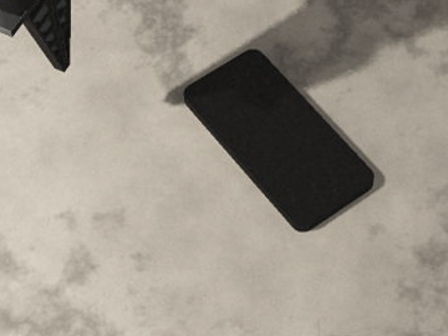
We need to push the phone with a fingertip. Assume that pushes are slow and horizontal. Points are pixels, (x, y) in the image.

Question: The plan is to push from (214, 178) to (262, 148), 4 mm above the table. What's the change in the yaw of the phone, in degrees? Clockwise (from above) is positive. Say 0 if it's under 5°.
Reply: 0
